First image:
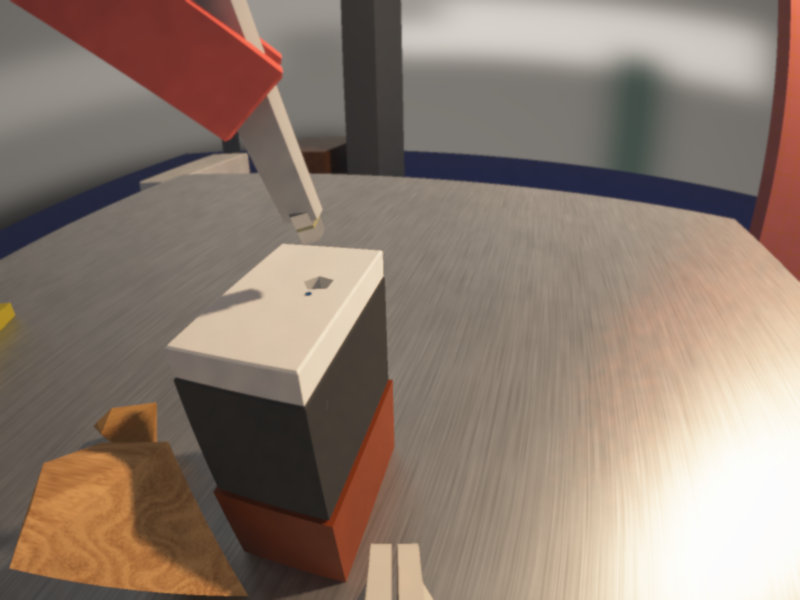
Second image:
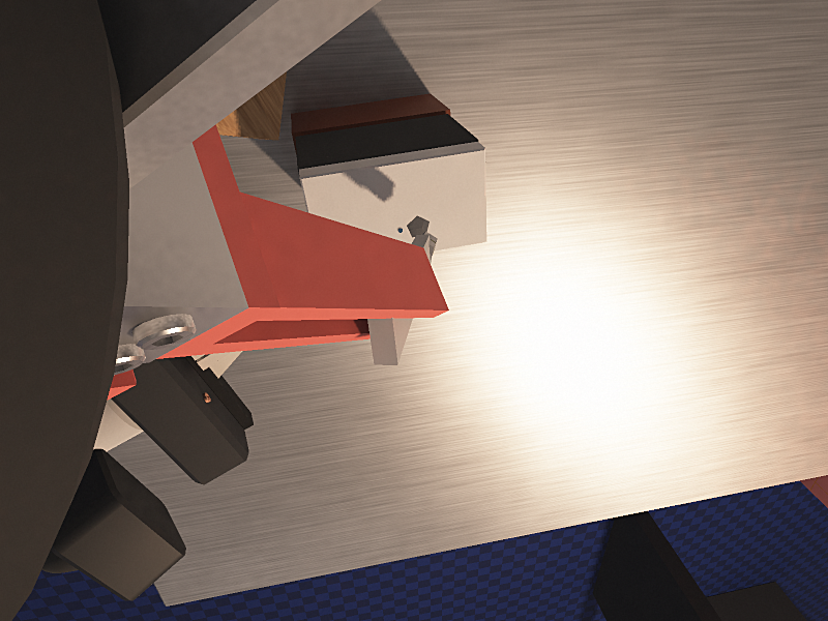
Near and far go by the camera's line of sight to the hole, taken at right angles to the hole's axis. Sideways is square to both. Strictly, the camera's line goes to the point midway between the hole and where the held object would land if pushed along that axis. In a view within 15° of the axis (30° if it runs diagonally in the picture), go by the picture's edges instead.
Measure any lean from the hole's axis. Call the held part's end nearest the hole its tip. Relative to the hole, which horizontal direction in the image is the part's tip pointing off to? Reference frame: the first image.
Right

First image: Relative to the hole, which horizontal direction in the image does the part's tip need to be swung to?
Left

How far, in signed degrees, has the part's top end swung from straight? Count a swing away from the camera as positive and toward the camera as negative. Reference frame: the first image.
-16°

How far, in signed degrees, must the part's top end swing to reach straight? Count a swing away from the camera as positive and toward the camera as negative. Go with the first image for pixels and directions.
+16°

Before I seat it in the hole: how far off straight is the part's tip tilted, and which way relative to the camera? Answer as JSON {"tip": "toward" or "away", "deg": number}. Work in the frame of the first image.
{"tip": "away", "deg": 16}
